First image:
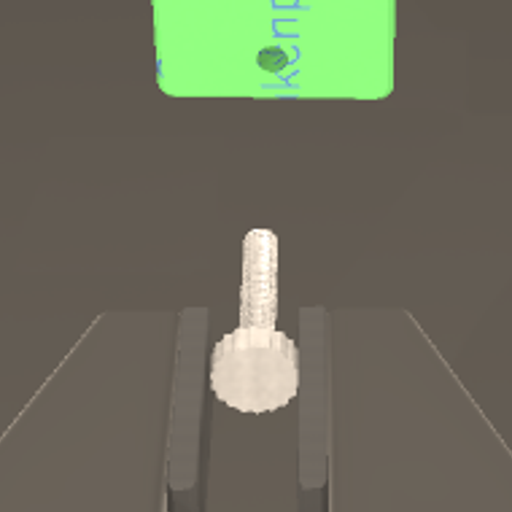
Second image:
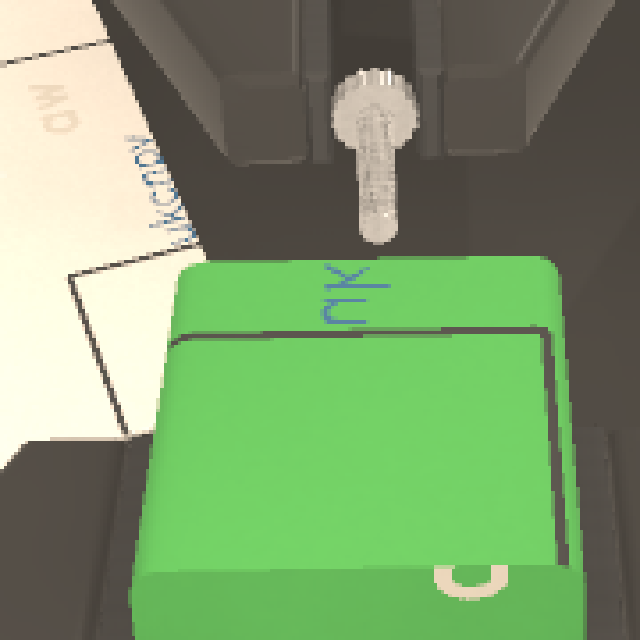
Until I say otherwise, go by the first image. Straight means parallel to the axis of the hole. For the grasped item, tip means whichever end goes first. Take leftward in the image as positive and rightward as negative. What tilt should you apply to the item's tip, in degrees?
-2.1°

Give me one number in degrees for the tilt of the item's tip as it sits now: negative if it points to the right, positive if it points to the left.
+2.1°

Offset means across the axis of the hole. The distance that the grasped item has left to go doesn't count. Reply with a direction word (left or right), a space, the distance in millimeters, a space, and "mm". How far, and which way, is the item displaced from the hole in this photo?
right 1 mm

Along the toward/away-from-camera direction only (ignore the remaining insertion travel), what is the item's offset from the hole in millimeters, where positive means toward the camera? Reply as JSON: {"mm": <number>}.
{"mm": -1}

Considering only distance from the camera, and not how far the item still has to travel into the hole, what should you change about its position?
Move it closer to the camera
